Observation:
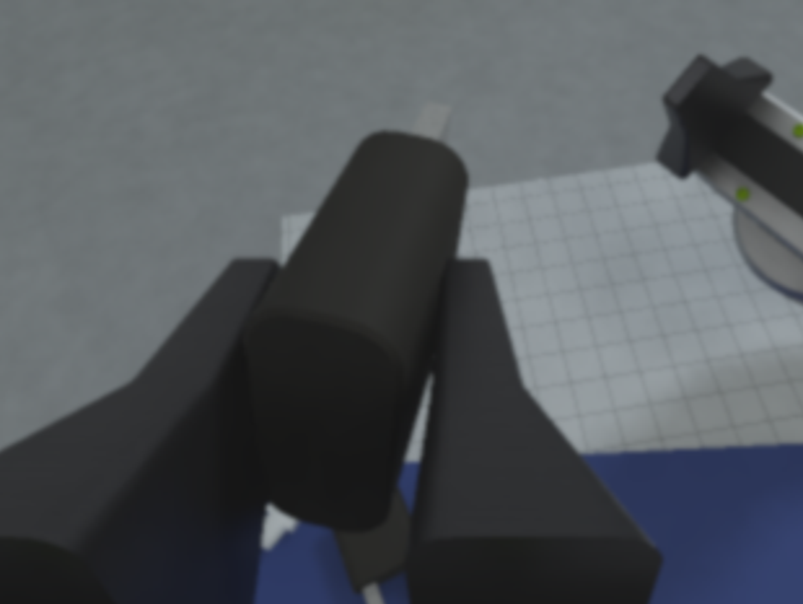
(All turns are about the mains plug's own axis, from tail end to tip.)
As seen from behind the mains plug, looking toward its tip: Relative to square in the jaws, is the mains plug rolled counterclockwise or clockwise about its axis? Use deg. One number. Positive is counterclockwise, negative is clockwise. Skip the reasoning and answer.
-8
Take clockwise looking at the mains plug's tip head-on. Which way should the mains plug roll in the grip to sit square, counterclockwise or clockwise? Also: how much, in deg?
8° clockwise
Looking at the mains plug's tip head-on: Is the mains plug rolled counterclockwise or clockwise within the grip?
counterclockwise
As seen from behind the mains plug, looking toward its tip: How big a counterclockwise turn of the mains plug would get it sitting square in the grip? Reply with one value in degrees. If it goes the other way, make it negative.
8
